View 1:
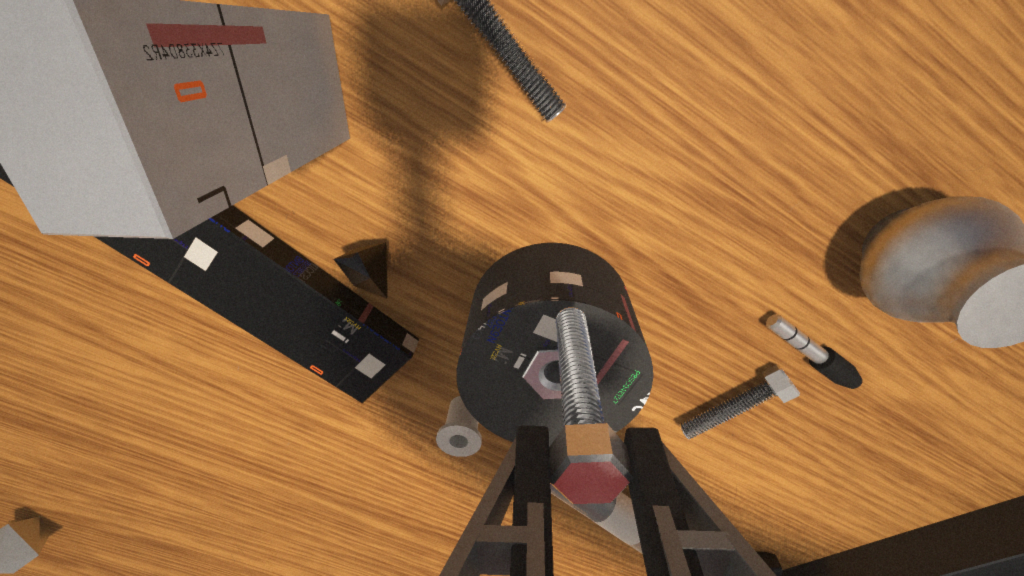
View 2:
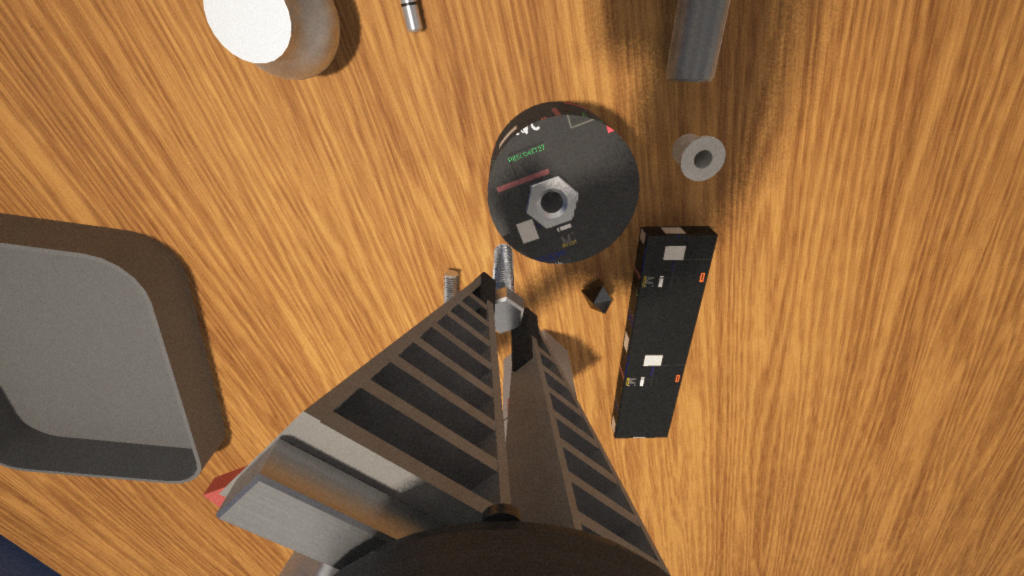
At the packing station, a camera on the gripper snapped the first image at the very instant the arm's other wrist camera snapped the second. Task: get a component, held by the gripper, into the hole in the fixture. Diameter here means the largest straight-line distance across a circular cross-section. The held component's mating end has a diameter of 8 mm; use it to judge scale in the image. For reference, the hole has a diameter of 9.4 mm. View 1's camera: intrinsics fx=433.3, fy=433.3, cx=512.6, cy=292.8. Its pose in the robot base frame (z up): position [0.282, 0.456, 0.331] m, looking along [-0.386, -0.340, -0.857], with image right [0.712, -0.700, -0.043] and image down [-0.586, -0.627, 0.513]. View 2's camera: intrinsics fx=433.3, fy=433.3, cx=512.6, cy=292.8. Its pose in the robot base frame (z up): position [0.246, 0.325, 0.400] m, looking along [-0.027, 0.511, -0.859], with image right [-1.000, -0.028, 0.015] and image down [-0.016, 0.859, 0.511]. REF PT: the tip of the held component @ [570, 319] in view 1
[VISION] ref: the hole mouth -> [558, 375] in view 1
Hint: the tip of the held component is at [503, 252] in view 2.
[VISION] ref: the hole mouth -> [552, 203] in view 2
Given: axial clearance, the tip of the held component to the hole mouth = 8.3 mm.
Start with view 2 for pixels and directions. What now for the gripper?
Move the component 22.4 mm right and 15.2 mm closer to the camera. Then push it straight in.
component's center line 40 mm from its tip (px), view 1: [586, 442]
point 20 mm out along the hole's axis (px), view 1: [562, 425]
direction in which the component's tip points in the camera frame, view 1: [0.04, -0.51, 0.86]
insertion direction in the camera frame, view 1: [0.04, -0.51, 0.86]
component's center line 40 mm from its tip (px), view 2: [503, 302]
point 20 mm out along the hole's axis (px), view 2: [557, 221]
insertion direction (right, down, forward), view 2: [-0.01, -0.51, 0.86]
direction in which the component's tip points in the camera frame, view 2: [-0.01, -0.51, 0.86]
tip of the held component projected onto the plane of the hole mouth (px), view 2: [503, 243]
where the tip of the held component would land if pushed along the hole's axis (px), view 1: [568, 302]
